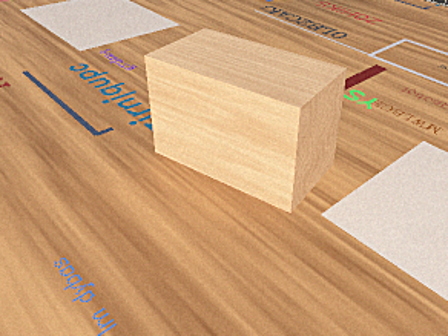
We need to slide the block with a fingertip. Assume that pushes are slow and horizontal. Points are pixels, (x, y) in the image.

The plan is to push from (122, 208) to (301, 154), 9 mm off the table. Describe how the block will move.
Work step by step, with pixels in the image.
In the image, it goes mostly right.
The center of mass is at (244, 113). Projected to the push's height, it's at (244, 141).
The push's line passes below the center of mass.
Pushing right, below the center of mass, turns it counterclockwise.
Answer: It slides, and turns counterclockwise by about 45° (seen from above).
